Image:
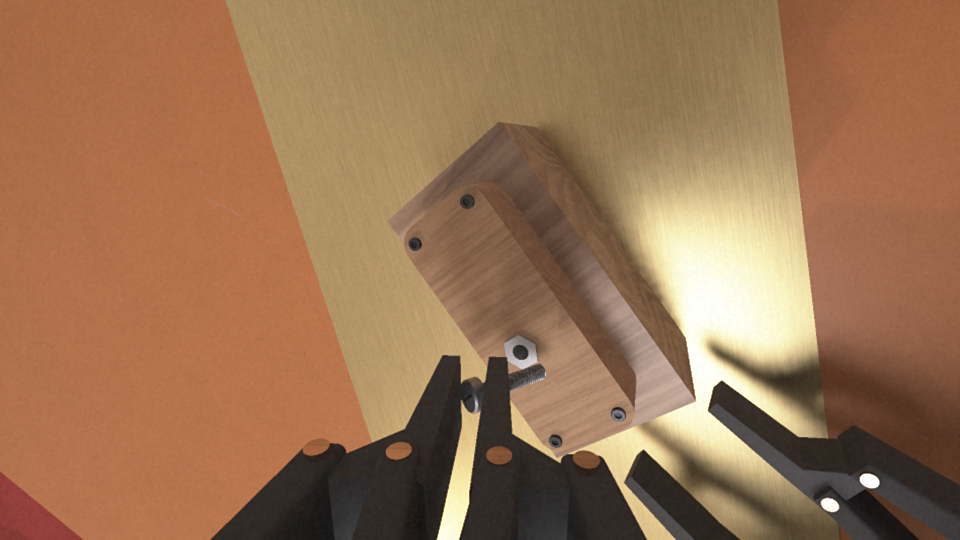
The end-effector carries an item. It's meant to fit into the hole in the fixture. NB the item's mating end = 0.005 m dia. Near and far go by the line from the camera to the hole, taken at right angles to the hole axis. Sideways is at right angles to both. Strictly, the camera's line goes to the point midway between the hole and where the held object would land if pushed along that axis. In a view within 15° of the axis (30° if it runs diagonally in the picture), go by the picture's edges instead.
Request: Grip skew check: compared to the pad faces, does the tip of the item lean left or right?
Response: right
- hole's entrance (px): (520, 352)
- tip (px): (541, 371)
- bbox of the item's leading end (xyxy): [536, 363, 546, 378]
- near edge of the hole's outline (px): (524, 346)
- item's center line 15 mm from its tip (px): (501, 385)
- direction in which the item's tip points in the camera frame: [0.84, -0.14, 0.53]
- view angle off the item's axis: 56°
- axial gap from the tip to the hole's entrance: 6.5 mm
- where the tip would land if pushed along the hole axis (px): (546, 361)
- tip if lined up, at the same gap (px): (514, 361)
